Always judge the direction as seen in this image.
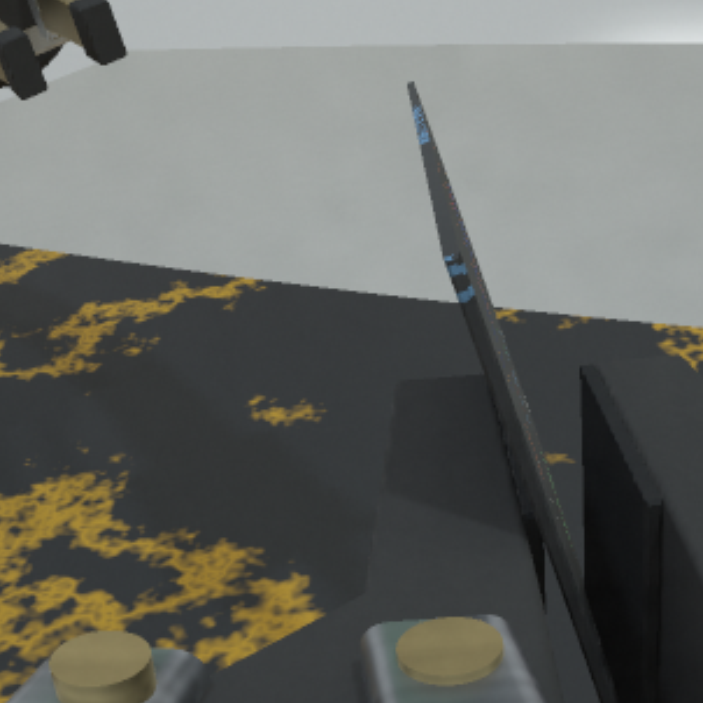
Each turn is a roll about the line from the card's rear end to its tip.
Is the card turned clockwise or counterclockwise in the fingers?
Counterclockwise
